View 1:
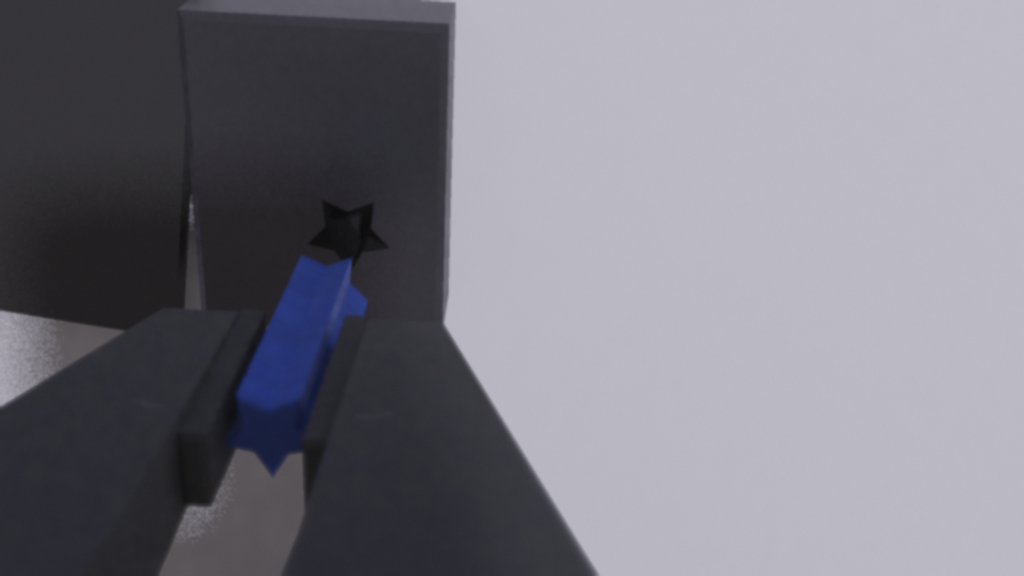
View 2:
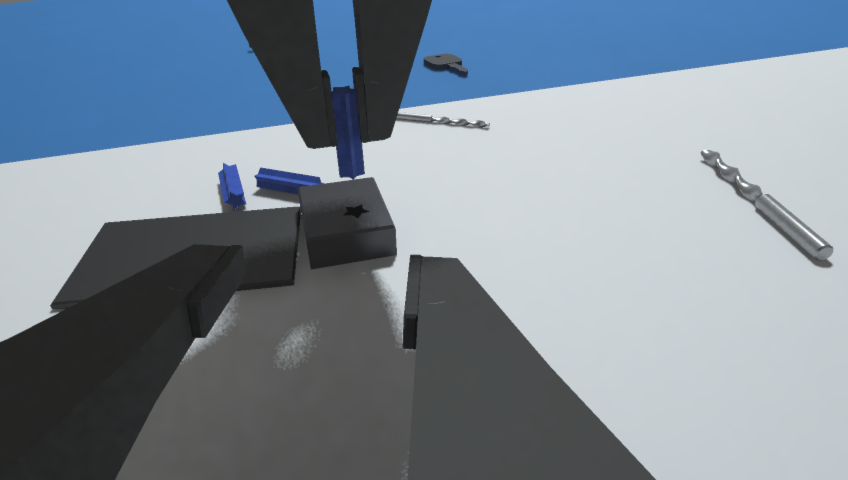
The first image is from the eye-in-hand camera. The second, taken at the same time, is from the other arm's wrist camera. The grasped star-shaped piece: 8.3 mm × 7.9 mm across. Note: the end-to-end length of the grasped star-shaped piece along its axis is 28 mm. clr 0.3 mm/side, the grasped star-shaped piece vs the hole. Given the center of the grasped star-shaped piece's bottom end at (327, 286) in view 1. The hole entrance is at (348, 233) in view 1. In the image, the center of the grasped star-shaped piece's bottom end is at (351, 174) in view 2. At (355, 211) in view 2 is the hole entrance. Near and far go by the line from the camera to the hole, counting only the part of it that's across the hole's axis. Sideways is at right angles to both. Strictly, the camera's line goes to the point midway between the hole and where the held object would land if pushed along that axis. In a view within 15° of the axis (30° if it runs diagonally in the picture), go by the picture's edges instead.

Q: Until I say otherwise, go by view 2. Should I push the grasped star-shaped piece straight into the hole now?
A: Yes. It's lined up and straight, so guide it straight in.
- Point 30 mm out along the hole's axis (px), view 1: (299, 363)
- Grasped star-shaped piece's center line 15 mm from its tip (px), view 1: (300, 356)
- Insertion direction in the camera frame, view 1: [0.02, -0.44, 0.90]
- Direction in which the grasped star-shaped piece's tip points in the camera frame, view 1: [0.02, -0.44, 0.90]
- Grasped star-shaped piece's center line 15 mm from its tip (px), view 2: (347, 131)
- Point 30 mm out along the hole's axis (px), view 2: (347, 127)
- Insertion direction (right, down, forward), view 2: [0.02, 0.83, 0.55]
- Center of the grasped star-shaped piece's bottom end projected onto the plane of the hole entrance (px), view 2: (355, 211)
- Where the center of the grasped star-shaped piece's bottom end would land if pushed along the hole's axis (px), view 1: (347, 233)

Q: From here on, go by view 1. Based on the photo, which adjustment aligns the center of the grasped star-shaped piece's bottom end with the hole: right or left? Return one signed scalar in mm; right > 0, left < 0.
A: 0.1
